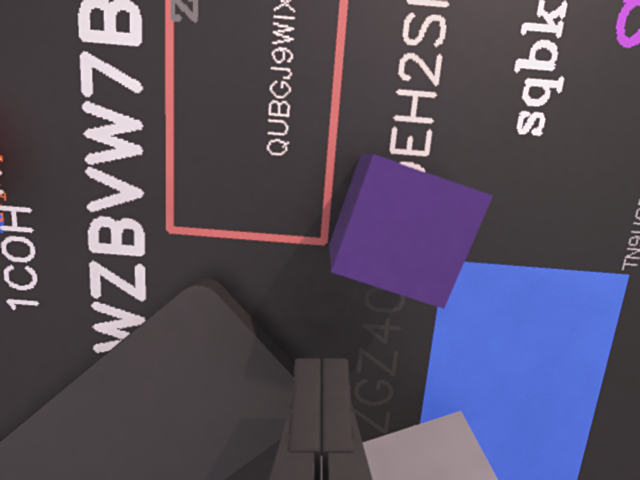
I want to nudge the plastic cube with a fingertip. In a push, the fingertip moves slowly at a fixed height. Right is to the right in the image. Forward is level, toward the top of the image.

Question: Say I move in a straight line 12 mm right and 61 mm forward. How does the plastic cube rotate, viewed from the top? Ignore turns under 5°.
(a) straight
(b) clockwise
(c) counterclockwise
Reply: b
